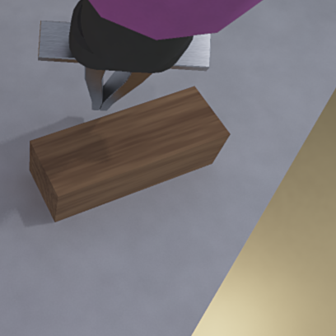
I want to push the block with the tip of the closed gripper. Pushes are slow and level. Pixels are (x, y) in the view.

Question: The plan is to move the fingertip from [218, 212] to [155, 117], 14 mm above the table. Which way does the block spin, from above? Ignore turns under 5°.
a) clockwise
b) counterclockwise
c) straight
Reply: b
